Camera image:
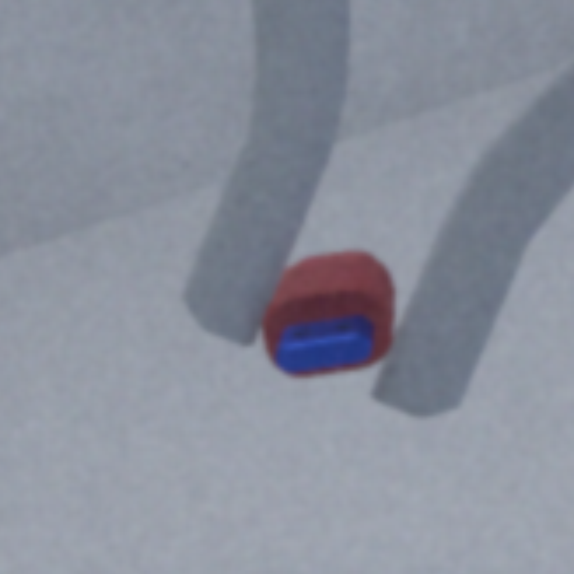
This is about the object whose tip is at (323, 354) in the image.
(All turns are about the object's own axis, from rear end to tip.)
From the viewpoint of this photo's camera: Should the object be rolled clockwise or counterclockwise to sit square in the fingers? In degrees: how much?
clockwise, 31°
